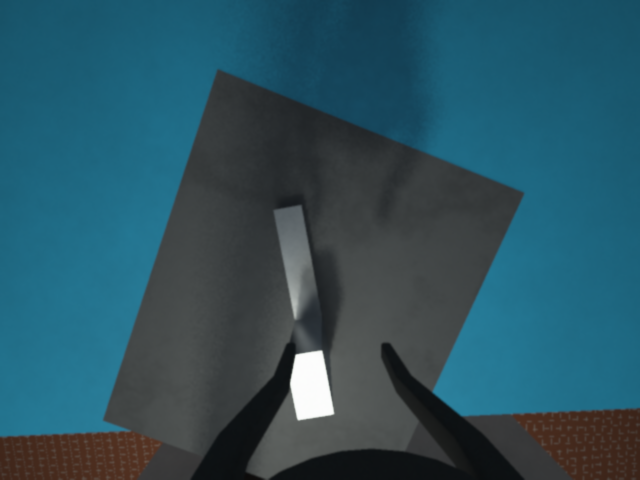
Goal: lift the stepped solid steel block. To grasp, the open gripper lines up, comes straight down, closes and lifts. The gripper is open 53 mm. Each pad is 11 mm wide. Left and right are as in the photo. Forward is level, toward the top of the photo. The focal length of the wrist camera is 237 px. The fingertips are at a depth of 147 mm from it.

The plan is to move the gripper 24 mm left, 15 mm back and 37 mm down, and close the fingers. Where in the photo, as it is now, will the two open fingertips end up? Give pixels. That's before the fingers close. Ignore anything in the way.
(270, 342) and (337, 342)

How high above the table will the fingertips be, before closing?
57 mm

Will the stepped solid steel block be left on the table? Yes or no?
No

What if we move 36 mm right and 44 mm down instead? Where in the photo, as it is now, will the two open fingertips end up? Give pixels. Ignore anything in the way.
(346, 320) and (412, 320)

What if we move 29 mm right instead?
(342, 351) and (428, 351)

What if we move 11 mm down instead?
(297, 341) and (376, 341)

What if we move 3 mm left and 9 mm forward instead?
(291, 336) and (377, 336)

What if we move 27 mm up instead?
(290, 379) and (393, 379)

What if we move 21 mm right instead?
(330, 351) and (415, 351)

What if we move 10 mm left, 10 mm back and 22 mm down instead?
(285, 347) and (359, 347)

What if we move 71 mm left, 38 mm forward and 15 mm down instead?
(192, 284) and (271, 284)
